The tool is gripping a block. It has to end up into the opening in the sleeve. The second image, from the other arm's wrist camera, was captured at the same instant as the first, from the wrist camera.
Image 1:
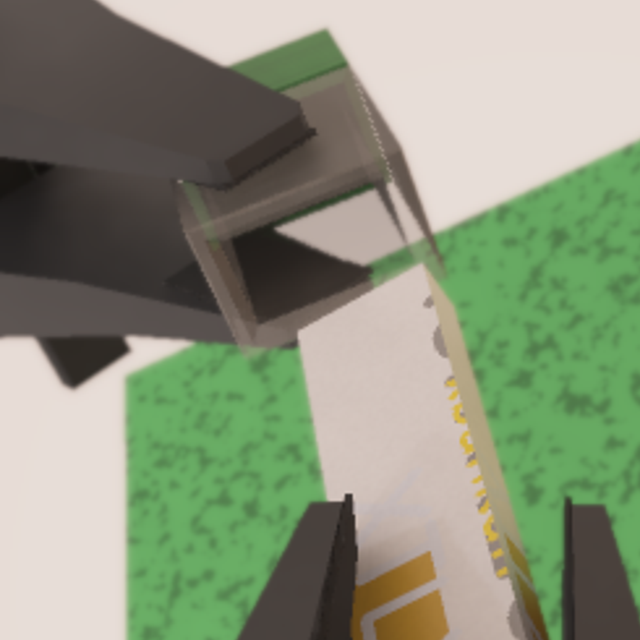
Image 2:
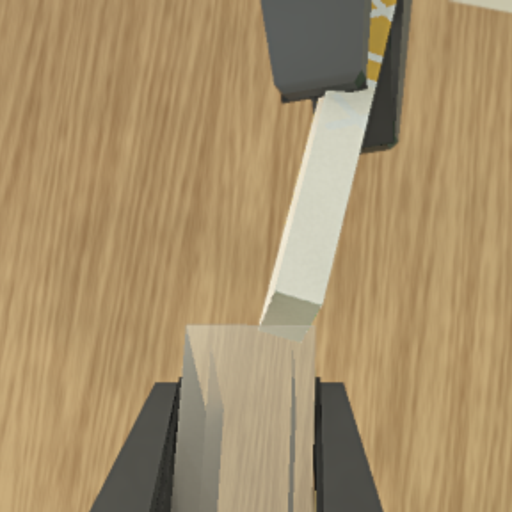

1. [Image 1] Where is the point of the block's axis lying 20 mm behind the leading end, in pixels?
(402, 431)
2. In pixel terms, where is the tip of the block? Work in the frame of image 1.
(375, 318)
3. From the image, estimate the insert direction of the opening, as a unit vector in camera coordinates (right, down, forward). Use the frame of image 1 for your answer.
[-0.29, -0.57, 0.77]
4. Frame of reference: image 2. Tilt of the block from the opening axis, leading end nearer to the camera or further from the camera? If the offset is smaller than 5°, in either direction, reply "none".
further
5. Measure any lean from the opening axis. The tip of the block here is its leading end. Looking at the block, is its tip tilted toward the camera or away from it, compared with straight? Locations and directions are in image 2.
away
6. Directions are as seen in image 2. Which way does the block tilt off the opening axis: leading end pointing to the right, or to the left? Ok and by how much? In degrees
11° left
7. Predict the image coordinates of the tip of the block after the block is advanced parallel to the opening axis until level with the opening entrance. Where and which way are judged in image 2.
(286, 380)
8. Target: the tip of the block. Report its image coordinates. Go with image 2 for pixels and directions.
(288, 318)
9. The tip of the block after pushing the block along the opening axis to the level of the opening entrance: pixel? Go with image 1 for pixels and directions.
(358, 279)
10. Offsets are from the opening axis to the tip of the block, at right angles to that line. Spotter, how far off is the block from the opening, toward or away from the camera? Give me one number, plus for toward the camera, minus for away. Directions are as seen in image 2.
-3 mm
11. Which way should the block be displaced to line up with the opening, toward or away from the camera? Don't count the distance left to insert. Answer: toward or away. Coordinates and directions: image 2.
toward
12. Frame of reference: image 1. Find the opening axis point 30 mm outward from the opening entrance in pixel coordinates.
(368, 366)
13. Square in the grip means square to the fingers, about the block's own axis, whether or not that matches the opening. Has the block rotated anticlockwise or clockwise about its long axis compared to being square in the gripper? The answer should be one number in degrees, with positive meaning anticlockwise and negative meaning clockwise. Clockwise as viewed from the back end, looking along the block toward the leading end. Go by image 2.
26
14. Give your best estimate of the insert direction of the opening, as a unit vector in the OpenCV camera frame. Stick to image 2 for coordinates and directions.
[-0.02, 0.91, -0.41]
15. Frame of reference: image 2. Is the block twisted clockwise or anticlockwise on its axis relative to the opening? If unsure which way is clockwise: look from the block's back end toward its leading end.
anticlockwise
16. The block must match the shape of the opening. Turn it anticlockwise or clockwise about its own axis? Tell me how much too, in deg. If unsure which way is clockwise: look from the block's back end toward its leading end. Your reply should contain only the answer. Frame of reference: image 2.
13° clockwise
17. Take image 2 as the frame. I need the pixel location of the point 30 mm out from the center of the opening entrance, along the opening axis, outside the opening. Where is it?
(264, 213)
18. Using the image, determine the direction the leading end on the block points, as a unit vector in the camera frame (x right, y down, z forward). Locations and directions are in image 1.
[-0.23, -0.75, 0.62]
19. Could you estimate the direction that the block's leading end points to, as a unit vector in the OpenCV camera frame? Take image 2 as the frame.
[-0.22, 0.93, -0.28]
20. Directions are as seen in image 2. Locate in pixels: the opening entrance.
(256, 370)
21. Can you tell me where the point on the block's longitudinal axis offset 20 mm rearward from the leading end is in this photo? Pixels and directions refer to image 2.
(315, 212)
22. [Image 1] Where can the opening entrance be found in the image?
(321, 257)
